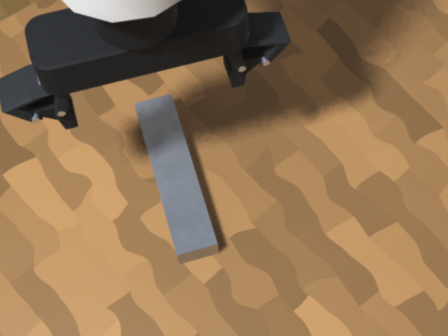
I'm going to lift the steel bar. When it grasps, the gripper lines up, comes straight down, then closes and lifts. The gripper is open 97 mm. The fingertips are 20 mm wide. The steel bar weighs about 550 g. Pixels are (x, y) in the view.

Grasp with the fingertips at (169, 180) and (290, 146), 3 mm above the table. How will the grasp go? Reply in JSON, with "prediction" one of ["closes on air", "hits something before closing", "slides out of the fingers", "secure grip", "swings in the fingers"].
{"prediction": "hits something before closing"}
